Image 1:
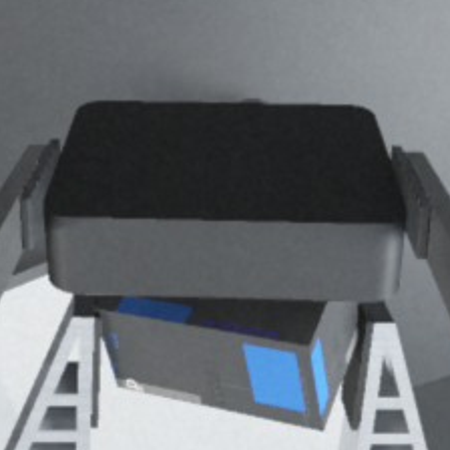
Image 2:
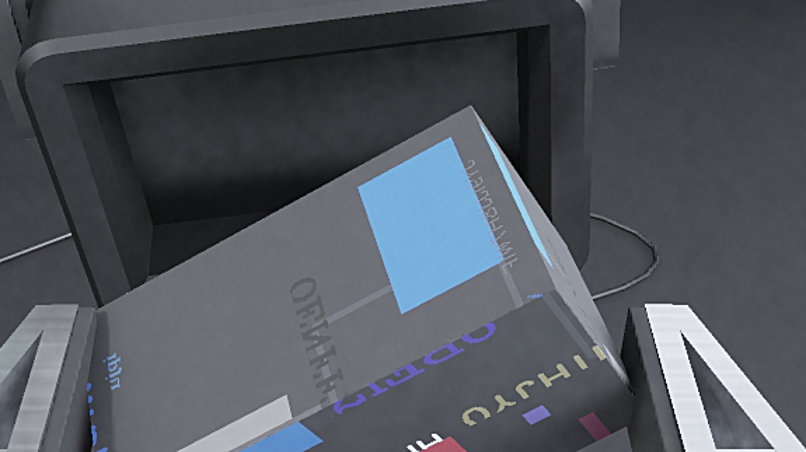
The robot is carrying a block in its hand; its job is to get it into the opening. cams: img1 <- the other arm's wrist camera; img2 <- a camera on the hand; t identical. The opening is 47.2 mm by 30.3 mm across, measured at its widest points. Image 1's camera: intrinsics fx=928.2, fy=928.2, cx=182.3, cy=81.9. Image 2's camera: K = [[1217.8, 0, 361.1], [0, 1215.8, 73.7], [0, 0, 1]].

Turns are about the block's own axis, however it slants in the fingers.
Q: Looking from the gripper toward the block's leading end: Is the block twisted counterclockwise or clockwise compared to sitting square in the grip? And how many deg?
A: Counterclockwise, 27°
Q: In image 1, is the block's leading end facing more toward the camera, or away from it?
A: Toward
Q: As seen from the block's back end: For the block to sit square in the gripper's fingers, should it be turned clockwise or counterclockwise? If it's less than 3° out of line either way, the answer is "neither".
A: Clockwise
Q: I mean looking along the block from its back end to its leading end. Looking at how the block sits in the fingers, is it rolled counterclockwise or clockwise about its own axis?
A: Counterclockwise
